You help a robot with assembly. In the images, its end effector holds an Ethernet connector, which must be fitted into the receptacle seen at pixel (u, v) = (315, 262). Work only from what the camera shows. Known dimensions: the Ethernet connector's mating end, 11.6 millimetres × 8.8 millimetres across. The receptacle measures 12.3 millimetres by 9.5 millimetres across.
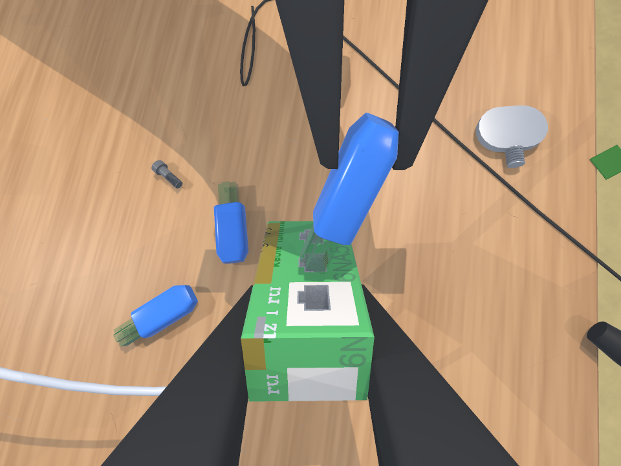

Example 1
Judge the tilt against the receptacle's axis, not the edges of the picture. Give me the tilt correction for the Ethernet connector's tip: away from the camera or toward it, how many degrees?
Toward the camera, 4.1°
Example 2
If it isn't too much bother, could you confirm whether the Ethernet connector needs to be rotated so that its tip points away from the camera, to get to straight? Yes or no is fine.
No
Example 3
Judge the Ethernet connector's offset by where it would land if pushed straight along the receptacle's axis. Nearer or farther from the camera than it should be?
nearer
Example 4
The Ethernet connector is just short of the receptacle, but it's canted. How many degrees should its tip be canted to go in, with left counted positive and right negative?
-21.0°
